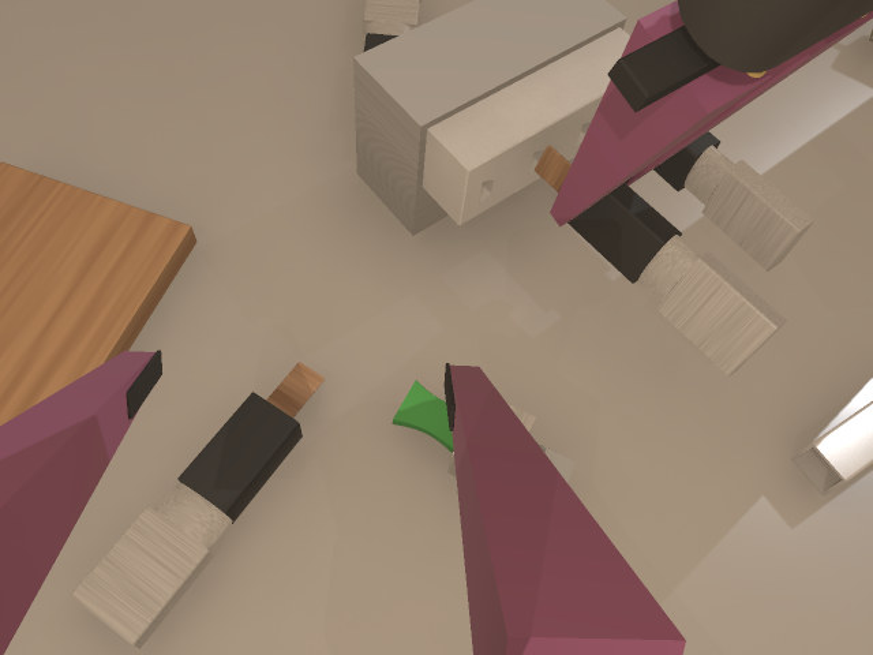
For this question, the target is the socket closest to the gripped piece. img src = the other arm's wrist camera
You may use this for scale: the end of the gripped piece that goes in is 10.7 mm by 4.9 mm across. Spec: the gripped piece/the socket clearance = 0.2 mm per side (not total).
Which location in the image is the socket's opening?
(536, 160)

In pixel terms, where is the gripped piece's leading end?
(544, 156)

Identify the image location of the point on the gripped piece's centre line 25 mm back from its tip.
(597, 204)

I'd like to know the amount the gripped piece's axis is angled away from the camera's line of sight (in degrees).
68

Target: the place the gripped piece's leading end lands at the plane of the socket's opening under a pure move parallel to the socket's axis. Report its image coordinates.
(543, 155)

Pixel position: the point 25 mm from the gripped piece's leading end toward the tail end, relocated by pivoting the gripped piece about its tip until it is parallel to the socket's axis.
(595, 205)

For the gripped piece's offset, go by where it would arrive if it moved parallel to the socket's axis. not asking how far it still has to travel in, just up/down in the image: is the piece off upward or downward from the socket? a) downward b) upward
b

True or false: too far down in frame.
False

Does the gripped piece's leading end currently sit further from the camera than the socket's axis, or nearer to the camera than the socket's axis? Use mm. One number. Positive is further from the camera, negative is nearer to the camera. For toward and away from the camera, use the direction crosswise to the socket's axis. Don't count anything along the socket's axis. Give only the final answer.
1

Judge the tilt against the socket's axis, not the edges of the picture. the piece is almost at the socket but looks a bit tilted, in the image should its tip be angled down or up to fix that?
its tip should be angled up.

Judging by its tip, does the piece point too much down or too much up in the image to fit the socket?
down

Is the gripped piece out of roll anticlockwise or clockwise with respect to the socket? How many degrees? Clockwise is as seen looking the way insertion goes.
24° clockwise

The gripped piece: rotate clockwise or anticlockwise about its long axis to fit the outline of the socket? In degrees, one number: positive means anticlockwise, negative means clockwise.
24

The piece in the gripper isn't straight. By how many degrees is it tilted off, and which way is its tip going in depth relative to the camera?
2°, tip toward the camera
